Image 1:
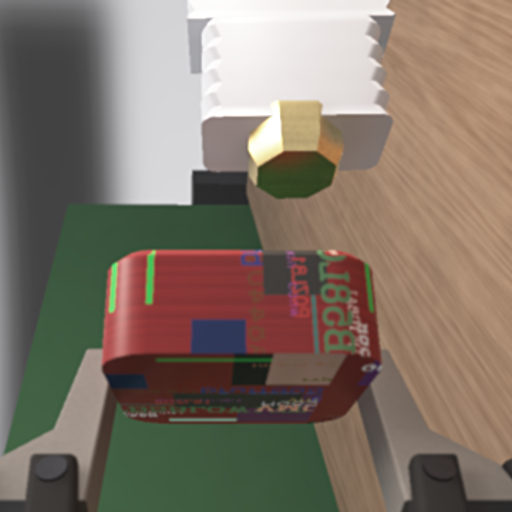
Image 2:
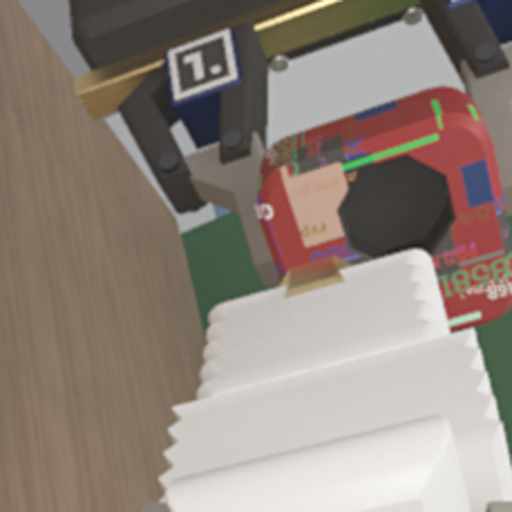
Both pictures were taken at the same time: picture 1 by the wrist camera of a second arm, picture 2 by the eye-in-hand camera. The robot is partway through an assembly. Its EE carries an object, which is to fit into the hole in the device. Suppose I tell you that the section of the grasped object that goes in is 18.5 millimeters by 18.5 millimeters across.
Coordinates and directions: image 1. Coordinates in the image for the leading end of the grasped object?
[295, 176]
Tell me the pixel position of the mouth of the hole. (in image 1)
[222, 285]
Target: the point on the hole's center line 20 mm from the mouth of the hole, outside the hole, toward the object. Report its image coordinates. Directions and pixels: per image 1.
[222, 194]
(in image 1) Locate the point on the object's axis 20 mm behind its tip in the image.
[290, 98]
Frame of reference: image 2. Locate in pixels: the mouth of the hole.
[396, 214]
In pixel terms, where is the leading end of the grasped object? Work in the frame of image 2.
[326, 302]
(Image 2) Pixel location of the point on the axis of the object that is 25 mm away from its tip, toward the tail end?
[330, 377]
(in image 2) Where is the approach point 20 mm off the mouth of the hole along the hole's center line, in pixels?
[405, 258]
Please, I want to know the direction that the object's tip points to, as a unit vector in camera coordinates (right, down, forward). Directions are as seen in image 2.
[0.03, -0.63, 0.78]
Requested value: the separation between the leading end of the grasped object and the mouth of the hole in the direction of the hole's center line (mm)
25.1
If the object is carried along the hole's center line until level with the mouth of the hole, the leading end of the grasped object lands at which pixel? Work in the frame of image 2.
[323, 242]
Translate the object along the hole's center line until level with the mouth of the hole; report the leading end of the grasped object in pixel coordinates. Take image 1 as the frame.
[302, 288]
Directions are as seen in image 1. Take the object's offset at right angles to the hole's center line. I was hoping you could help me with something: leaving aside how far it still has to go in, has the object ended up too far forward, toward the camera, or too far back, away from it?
back
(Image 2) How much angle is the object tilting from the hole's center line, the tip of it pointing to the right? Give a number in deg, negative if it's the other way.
0
